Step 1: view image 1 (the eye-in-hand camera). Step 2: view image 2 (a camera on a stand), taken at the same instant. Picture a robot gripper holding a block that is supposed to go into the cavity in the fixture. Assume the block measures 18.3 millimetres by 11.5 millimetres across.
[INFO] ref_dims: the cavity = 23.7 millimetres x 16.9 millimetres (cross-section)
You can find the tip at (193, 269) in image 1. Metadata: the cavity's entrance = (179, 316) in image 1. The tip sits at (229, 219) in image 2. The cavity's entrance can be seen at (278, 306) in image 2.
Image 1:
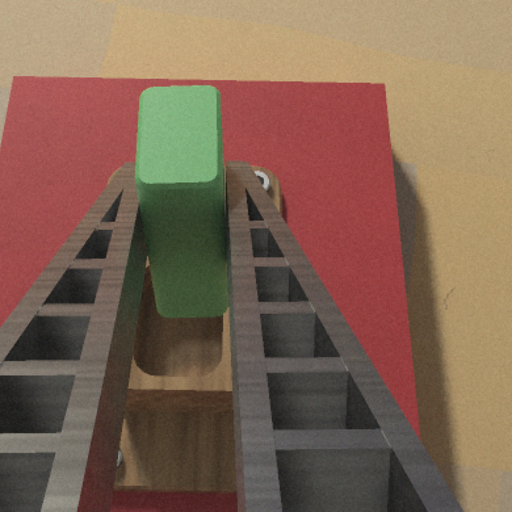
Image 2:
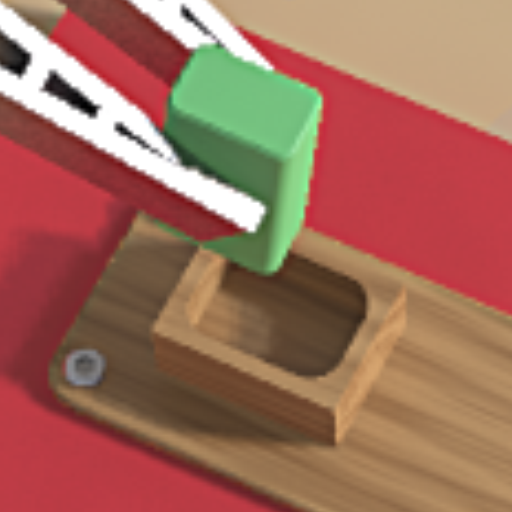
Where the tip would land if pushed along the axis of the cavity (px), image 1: (195, 338)

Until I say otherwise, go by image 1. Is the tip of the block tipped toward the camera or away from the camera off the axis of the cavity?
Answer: Toward

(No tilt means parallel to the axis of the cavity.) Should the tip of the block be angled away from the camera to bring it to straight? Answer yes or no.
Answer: yes

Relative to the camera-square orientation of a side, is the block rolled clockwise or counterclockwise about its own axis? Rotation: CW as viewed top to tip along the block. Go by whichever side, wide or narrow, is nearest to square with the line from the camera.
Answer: Clockwise
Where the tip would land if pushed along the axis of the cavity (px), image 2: (239, 313)

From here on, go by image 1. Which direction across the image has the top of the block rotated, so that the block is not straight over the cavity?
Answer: Left

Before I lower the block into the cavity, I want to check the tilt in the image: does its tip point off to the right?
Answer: Yes
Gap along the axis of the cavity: 29.7 mm

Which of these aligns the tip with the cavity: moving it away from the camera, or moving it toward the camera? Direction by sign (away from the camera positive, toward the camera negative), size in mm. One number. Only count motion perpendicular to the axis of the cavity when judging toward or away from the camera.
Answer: +4.7

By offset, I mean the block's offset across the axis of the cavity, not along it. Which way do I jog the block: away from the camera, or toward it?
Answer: away
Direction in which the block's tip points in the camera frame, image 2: [-0.14, 0.52, 0.84]
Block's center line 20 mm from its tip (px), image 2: (237, 152)

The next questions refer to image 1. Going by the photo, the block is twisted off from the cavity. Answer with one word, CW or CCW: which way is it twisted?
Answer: CCW

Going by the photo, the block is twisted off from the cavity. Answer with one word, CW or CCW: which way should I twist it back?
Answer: CW
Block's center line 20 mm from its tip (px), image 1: (185, 198)
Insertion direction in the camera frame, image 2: [-0.03, 0.53, 0.85]
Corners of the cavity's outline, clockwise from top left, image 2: (231, 225), (381, 290), (326, 389), (175, 322)
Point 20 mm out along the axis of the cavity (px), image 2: (272, 243)
